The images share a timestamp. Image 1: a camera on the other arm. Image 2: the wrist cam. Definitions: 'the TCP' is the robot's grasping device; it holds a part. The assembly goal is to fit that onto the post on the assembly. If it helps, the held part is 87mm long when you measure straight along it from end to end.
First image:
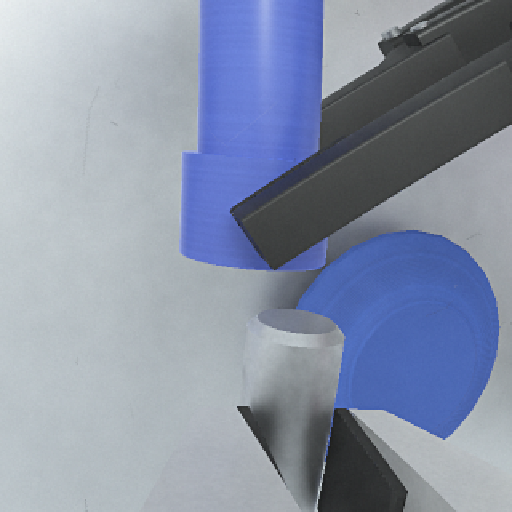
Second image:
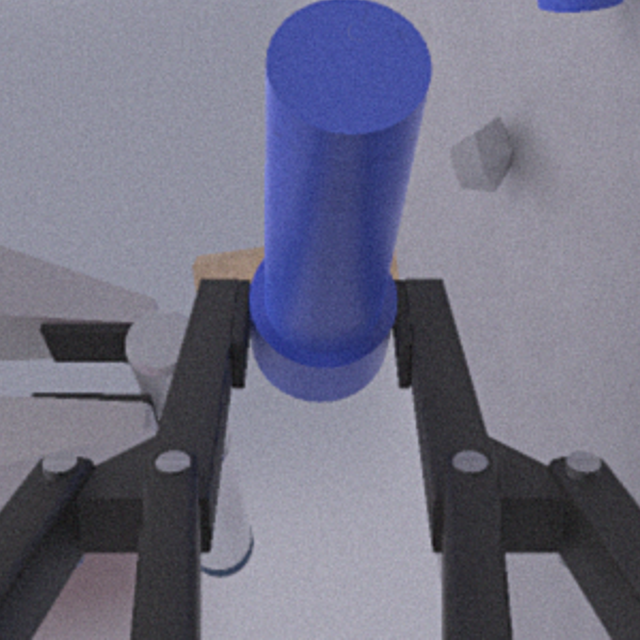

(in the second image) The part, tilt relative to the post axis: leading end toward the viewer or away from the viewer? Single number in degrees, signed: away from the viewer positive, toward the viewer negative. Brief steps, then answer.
Leading end at (319, 336)
50 mm back along its center line: (333, 207)
If it were straight, that would be at (318, 206)
The difference has a component of 3.6 px toward the viewer
At about 6.01 px/mm, that's 3.6 / 6.01 = 0.6 mm
Its back end leans asin(0.6 / 50) = 1° that way, so its leading end points away from the viewer
Answer: 1

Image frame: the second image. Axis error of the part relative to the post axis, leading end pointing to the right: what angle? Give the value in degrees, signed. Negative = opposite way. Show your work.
Leading end at (319, 336)
50 mm back along its center line: (333, 207)
If it were straight, that would be at (318, 206)
The difference has a component of 13.9 px to the right
At about 6.76 px/mm, that's 13.9 / 6.76 = 2.1 mm
Its back end leans asin(2.1 / 50) = 2° that way, so its leading end points to the left
Answer: -2

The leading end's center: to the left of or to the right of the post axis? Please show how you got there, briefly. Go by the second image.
Leading end at (319, 336), post at (160, 340)
Gap along the axis ≈ 2.0 mm
Pushed straight on, it lands at (319, 340)
Its miss has a component of 156.9 px to the right
Scale that way ≈ 5.45 px/mm
Offset = 156.9 / 5.45 = 28.8 mm
Answer: Right

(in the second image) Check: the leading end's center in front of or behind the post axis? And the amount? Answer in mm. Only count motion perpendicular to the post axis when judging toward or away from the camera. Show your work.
The second image: leading end at (319, 336), post at (160, 340)
The first image: leading end at (252, 256), post at (296, 320)
Let g be the gap along the axis, d the offset away from the second image's camera, and s the offset to the right in the second image
s ≈ 28.8 mm
In the second image it looks -8.3 mm out along the axis: 0.39 g + 0.91 d - 0.15 s = -8.3
In the first image it looks 10.1 mm out along the axis: 0.96 g - 0.14 d + 0.26 s = 10.1
Solving: g = 2.0 mm, d = -5.2 mm
Answer: In front, 5.2 mm
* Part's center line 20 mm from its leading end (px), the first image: (258, 141)
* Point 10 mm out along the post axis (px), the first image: (304, 247)
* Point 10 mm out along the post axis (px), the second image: (154, 318)
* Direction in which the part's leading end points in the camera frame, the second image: [-0.04, 0.53, 0.85]
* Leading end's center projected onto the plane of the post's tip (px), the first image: (251, 267)
